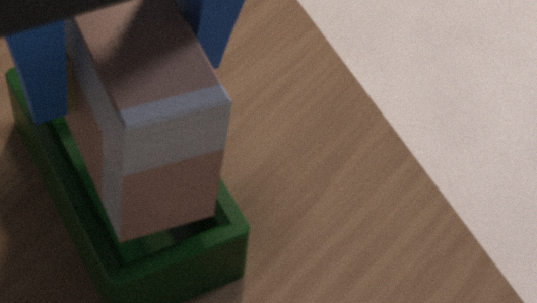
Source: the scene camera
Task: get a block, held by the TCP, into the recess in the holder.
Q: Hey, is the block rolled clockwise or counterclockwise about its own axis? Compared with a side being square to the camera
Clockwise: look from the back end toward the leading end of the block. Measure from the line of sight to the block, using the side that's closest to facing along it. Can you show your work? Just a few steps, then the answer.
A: Across its leading end, its midline runs from (79, 146) to (163, 124)
Square to the camera, that would run from (77, 133) to (166, 137)
So it's rolled about 22° counterclockwise
=> counterclockwise
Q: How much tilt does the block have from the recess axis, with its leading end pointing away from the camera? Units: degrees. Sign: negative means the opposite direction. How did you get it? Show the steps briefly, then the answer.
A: If it were straight, the block would be seen about 38° from end-on
It's seen about 40° from end-on
Its back end leans 40 - 38 = 2° farther from the camera, so its leading end points closer to the camera
=> -2
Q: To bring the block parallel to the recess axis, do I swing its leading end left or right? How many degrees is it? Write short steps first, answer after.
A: Leading end at (122, 135)
30 mm back along its center line: (125, 37)
If it were straight, that would be at (115, 40)
The difference has a component of 10.8 px right
At about 5.12 px/mm, that's 10.8 / 5.12 = 2.1 mm
Its back end leans asin(2.1 / 30) = 4° that way, so its leading end points left
=> 4° right
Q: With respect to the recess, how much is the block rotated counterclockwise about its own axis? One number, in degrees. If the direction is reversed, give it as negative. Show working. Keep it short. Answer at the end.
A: Across its leading end, its midline runs from (79, 146) to (163, 124)
Matched to the recess, that would run from (80, 148) to (162, 122)
So it's rolled about 3° clockwise
=> -3
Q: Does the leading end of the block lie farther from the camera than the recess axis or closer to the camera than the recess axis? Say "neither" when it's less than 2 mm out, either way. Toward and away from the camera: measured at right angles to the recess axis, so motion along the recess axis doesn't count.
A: neither
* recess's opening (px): (121, 145)
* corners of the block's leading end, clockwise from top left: (42, 62), (122, 43), (209, 215), (121, 241)
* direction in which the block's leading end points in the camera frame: [-0.06, 0.57, 0.82]
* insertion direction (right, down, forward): [0.01, 0.55, 0.83]
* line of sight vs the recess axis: 38°
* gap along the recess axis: 5.3 mm
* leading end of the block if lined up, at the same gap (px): (119, 131)
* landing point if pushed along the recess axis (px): (123, 150)
